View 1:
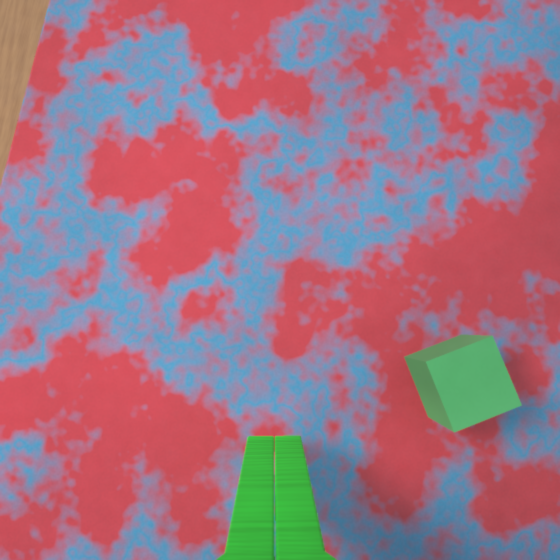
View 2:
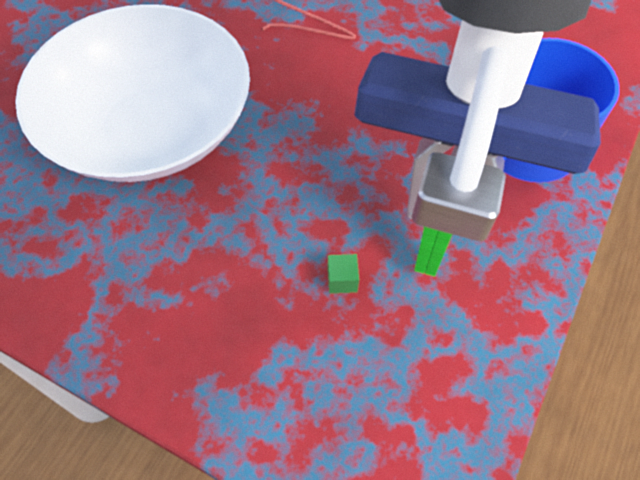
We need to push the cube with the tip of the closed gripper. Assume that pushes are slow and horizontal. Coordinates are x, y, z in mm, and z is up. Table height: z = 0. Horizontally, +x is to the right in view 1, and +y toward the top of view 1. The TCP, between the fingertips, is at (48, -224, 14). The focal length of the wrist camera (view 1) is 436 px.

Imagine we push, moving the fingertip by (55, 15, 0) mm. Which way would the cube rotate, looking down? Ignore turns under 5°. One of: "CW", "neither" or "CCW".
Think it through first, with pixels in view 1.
The push goes from (274, 467) to (450, 417).
In view 1, it goes mostly right.
The center of mass is at (458, 379). Projected to the push's height, it's at (462, 380).
The push's line passes below the center of mass.
Pushing right, below the center of mass, turns it counterclockwise.
Answer: CCW

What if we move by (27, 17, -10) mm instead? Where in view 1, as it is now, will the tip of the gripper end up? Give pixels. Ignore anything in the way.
(356, 403)

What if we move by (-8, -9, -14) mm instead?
(250, 482)

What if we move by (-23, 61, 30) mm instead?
(182, 252)

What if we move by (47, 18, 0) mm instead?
(425, 405)
